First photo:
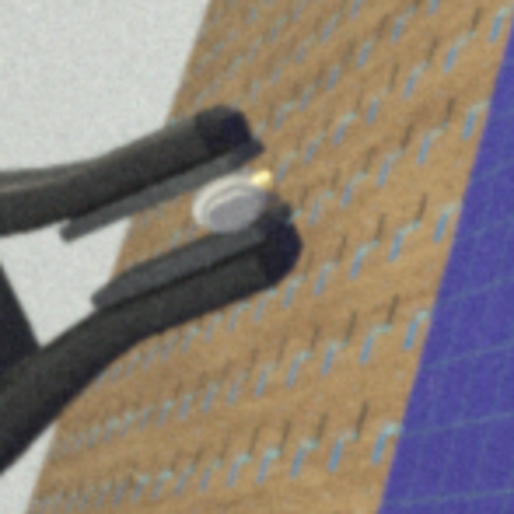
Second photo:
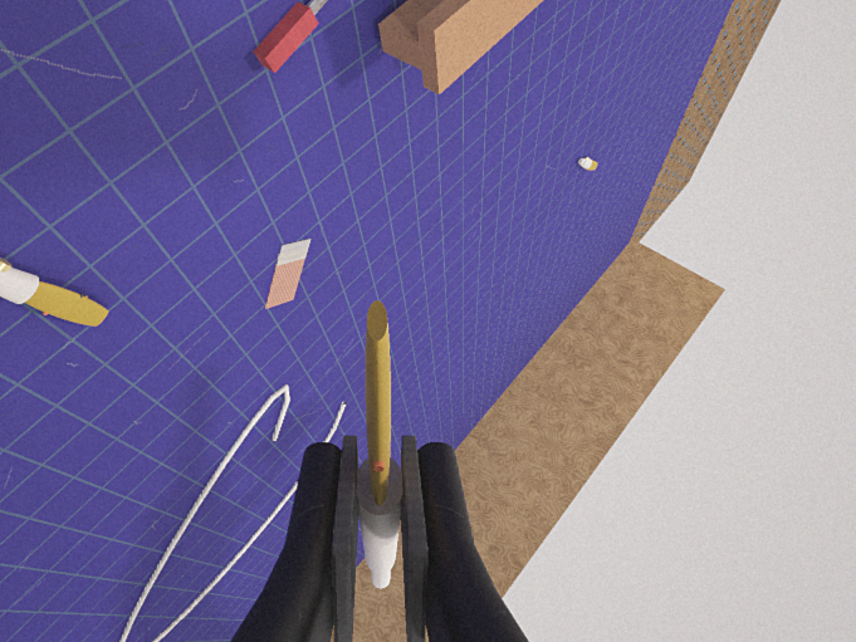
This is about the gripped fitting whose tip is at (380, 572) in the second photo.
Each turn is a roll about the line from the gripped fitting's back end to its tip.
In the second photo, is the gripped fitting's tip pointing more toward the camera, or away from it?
Away
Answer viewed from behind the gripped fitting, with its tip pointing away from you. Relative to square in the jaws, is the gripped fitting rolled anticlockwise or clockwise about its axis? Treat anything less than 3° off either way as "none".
none
